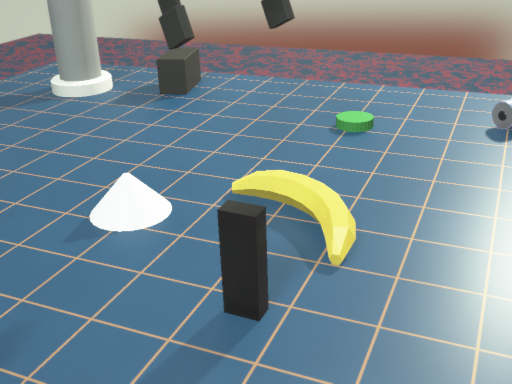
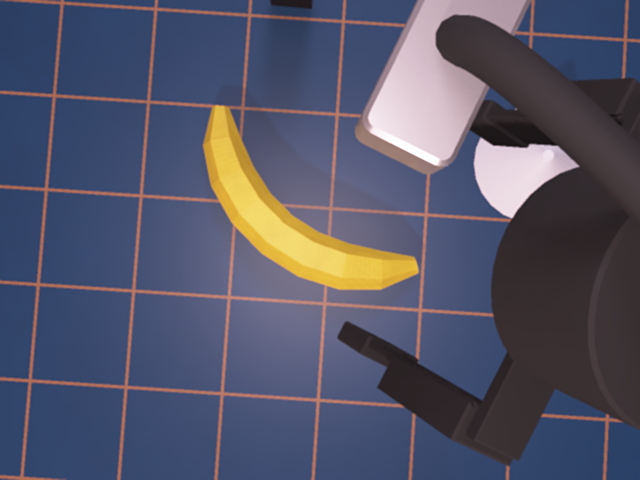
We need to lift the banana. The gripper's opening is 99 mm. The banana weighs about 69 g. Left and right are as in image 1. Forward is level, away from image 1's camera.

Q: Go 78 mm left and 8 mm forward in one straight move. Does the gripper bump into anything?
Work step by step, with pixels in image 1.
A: Path of the gripper's tip: (235, 33) to (141, 34)
Height above the table: 150 mm to 150 mm
Nothing is in the way.
Answer: No.
